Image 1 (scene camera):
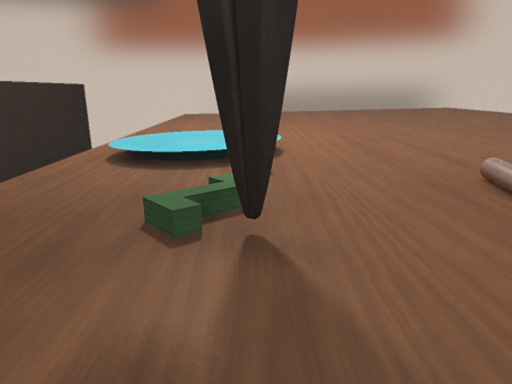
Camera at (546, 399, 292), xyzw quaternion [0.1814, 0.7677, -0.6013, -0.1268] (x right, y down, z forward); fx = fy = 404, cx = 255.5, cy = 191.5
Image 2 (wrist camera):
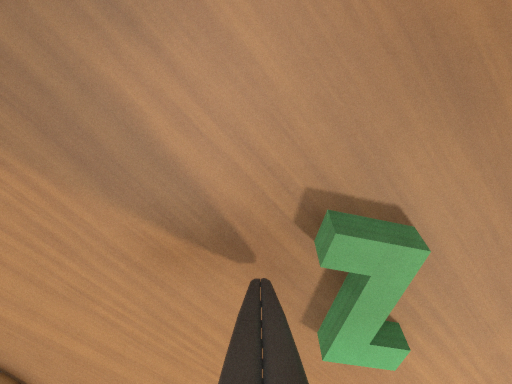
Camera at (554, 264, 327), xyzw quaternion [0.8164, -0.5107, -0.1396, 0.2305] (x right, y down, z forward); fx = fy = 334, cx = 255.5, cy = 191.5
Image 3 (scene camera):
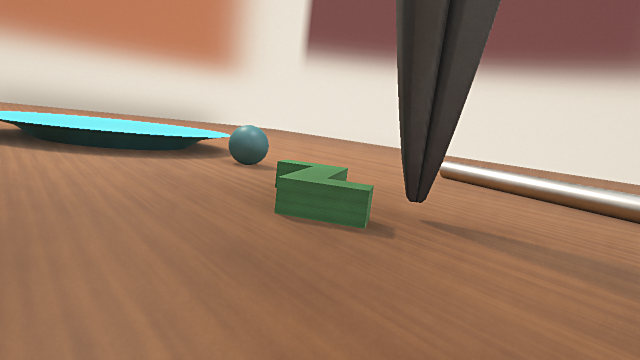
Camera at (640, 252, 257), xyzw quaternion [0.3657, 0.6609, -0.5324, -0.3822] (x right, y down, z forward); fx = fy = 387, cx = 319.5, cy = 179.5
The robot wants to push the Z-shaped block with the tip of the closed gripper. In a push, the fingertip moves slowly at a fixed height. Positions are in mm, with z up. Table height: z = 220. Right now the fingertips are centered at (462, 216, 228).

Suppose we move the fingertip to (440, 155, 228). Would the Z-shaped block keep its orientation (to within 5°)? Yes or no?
No

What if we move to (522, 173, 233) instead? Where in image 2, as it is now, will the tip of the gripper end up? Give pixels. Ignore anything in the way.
(449, 221)
